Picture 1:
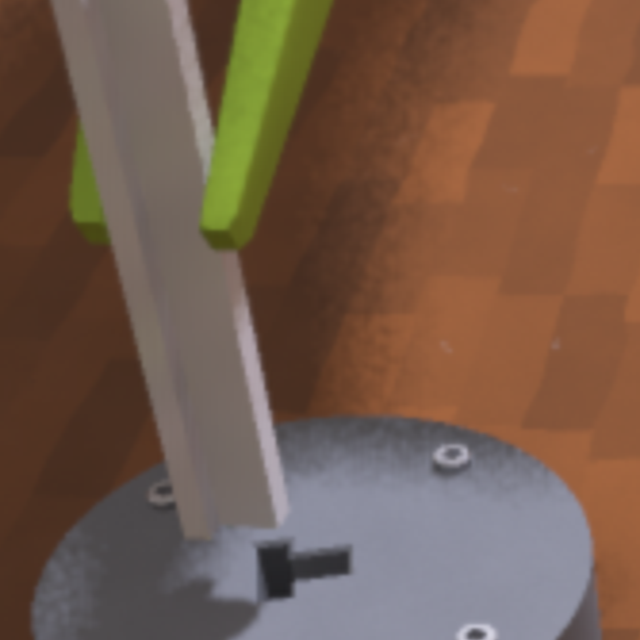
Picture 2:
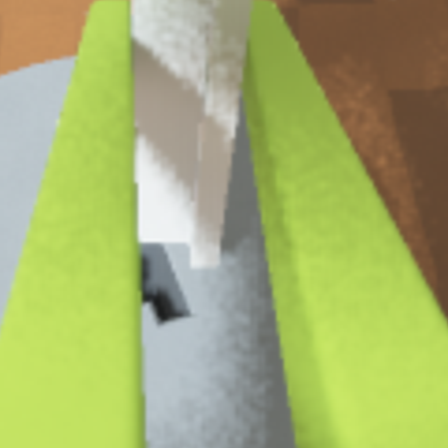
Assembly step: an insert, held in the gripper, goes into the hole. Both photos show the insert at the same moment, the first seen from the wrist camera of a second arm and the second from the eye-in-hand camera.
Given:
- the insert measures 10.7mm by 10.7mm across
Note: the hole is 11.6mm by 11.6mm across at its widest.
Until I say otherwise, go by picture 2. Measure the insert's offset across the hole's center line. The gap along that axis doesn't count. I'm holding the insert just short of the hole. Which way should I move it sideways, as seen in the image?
Left.
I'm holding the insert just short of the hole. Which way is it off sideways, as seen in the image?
Right.
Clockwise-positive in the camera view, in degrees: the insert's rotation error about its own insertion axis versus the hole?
19°
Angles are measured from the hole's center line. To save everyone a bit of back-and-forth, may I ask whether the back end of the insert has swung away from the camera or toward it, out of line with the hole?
Toward
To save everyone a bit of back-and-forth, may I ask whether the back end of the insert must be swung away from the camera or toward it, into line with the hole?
Away
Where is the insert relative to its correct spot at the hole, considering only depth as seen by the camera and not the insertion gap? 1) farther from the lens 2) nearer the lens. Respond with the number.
1
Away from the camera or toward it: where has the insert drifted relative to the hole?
Away from it
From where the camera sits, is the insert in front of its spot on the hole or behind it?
behind
